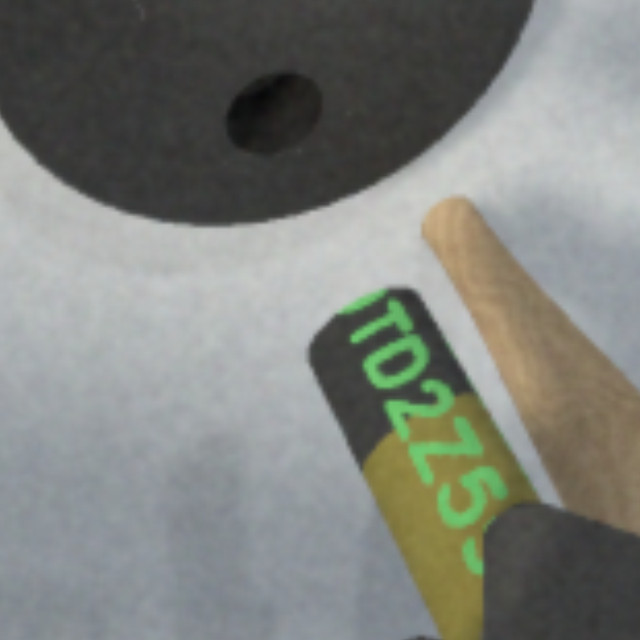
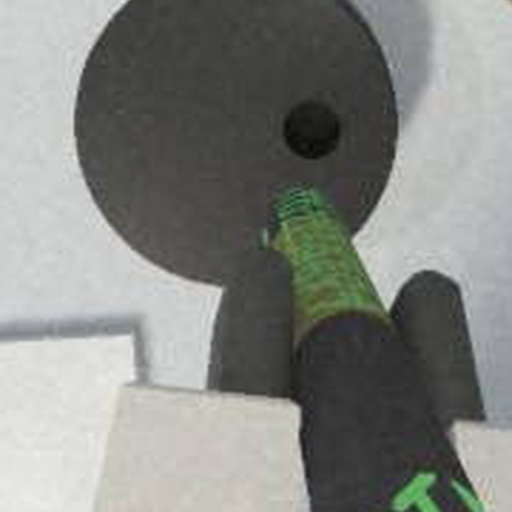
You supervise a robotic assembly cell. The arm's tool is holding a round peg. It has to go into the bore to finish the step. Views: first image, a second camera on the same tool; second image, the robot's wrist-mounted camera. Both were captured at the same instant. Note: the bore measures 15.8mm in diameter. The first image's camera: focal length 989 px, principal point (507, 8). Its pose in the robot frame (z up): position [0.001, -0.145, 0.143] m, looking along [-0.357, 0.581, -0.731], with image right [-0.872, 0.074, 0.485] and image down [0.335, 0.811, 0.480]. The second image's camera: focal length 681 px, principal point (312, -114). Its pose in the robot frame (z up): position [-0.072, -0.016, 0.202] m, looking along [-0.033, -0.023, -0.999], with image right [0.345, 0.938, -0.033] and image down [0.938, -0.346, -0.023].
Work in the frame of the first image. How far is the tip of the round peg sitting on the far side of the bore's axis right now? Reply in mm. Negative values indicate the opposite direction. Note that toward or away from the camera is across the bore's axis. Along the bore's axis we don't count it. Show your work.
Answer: The first image: tip at (365, 329), bore at (275, 114)
The second image: tip at (301, 227), bore at (311, 130)
Let g be the gap along the axis, d the offset away from the first image's camera, and s the offset to the right in the first image
s ≈ -3.1 mm
In the first image it looks 28.2 mm out along the axis: 0.64 g + 0.77 d + 0.01 s = 28.2
In the second image it looks 18.4 mm out along the axis: 0.32 g - 0.55 d - 0.77 s = 18.4
Solving: g = 46.6 mm, d = -2.0 mm
=> -2.0
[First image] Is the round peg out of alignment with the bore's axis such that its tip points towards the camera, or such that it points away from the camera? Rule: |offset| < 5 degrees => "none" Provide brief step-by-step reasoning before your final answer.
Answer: If it were straight, the round peg would be seen about 53° from end-on
It's seen about 64° from end-on
Its tail end leans 64 - 53 = 11° away from the camera, so its tip points towards the camera
=> towards
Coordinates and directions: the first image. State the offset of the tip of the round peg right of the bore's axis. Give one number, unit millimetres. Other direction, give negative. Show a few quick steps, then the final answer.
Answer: Tip at (365, 329), bore at (275, 114)
Gap along the axis ≈ 46.8 mm
Pushed straight in, it lands at (251, 114)
Its miss has a component of 20.4 px left
Scale that way ≈ 6.59 px/mm
Offset = 20.4 / 6.59 = 3.1 mm
=> -3.1
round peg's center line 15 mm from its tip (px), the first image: (423, 436)
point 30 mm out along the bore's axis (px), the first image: (343, 237)
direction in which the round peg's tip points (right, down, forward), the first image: [-0.52, -0.61, 0.59]
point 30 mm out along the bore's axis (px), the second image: (307, 174)
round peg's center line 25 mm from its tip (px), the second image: (320, 284)
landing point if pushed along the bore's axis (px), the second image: (310, 144)
